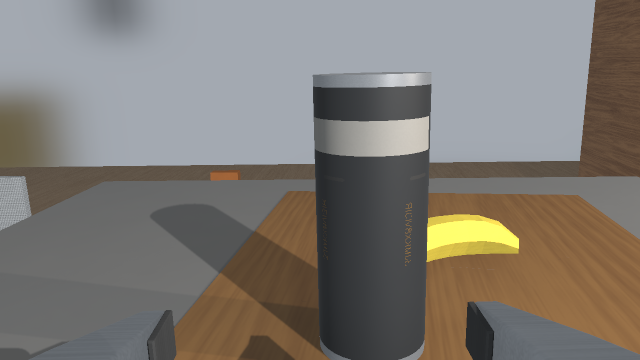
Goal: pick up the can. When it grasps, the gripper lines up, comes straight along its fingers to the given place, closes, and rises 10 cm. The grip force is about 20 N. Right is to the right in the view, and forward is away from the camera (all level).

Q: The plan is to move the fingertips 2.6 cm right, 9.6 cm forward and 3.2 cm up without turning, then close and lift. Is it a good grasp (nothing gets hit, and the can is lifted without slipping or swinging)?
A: Yes

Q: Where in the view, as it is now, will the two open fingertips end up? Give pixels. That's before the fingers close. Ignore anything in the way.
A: (286, 154) and (465, 149)

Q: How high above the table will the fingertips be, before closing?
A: 9.9 cm
